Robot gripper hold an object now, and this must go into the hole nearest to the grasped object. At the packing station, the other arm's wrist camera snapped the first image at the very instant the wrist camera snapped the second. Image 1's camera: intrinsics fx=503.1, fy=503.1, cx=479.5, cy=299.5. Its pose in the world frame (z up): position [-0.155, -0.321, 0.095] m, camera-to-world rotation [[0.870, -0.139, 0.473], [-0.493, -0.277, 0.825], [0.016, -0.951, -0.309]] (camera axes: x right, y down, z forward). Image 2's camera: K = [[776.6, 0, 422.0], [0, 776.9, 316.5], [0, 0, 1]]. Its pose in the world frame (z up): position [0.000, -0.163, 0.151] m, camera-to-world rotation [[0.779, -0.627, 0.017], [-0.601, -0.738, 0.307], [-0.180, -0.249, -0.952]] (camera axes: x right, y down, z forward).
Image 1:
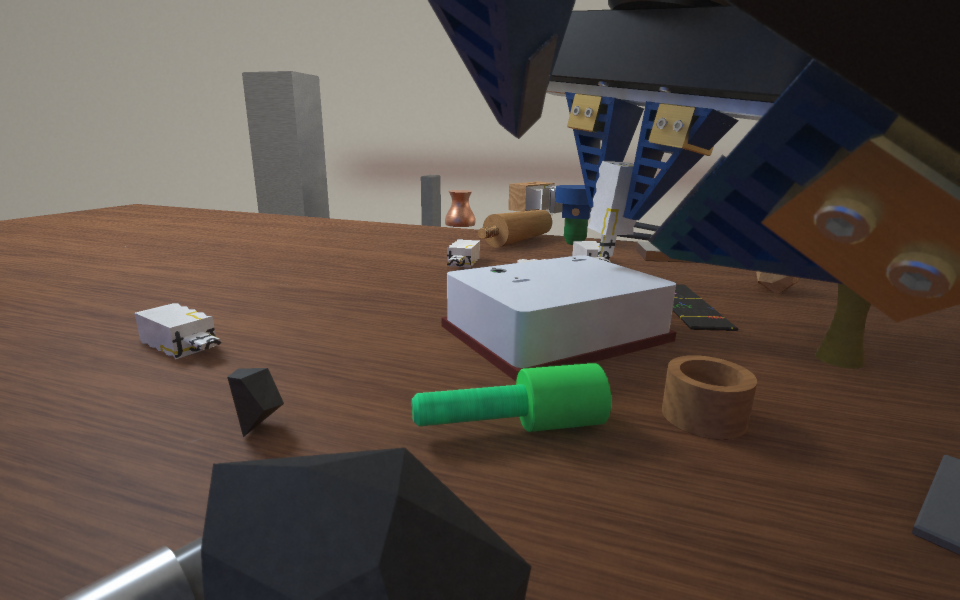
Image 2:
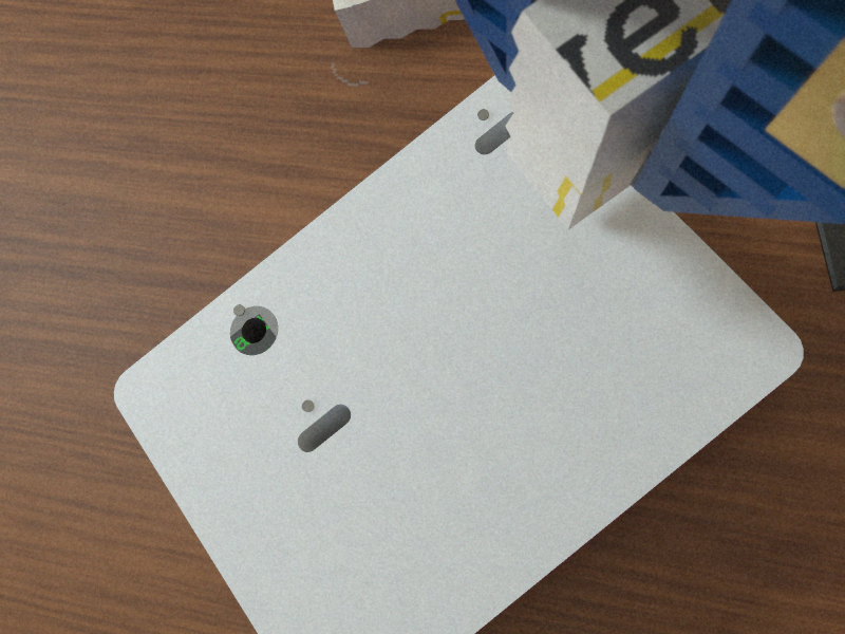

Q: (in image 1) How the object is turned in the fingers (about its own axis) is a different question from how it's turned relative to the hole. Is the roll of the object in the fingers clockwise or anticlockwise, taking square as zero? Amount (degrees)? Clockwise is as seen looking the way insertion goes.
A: 13 deg clockwise

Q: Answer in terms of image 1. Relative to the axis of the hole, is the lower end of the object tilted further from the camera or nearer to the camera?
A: Further

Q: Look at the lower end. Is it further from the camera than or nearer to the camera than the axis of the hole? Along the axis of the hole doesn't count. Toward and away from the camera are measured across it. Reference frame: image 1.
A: Nearer

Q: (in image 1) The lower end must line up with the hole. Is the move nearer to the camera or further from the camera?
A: Further

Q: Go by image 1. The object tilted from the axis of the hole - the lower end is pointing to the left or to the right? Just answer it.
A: Left

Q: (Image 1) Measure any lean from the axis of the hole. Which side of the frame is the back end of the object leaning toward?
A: Right

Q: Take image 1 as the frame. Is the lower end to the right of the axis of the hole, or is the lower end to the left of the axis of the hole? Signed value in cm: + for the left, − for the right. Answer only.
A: -1.3

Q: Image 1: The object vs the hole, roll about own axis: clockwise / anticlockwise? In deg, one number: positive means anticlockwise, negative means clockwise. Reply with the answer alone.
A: -3
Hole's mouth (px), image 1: [579, 260]
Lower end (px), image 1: [604, 255]
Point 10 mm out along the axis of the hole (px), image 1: [580, 242]
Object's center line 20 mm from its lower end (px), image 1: [612, 219]
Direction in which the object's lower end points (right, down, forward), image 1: [-0.11, 0.91, 0.39]
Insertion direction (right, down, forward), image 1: [-0.02, 0.95, 0.31]
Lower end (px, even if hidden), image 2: [578, 184]
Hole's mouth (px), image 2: [500, 133]
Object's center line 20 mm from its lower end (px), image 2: [596, 131]
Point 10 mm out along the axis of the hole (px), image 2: [494, 103]
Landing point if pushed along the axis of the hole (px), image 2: [577, 199]
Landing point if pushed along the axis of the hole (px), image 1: [603, 266]
